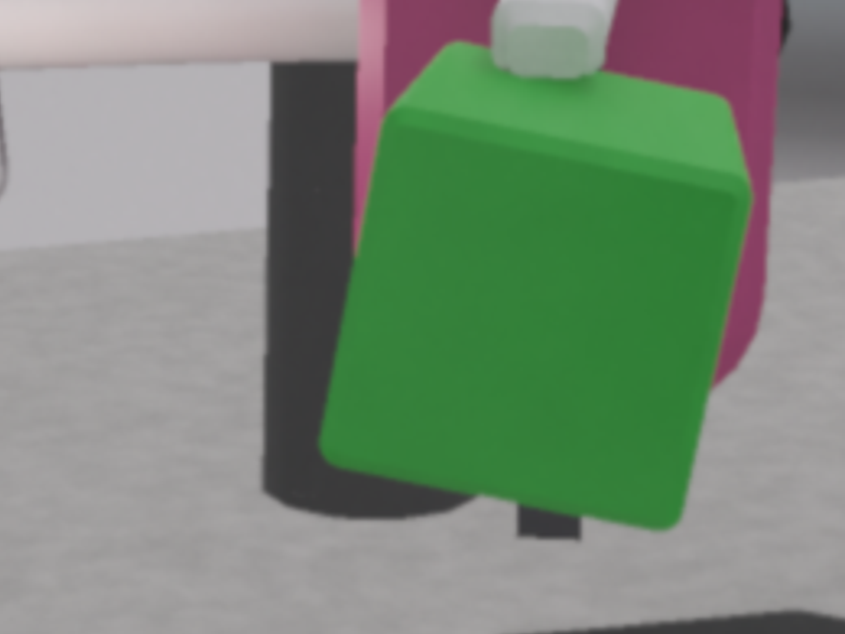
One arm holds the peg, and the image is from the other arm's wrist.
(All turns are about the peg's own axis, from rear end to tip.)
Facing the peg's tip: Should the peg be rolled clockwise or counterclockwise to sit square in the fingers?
counterclockwise
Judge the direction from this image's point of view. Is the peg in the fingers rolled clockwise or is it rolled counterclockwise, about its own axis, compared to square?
clockwise
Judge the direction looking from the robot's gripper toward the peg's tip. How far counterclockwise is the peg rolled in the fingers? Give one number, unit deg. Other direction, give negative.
9.3
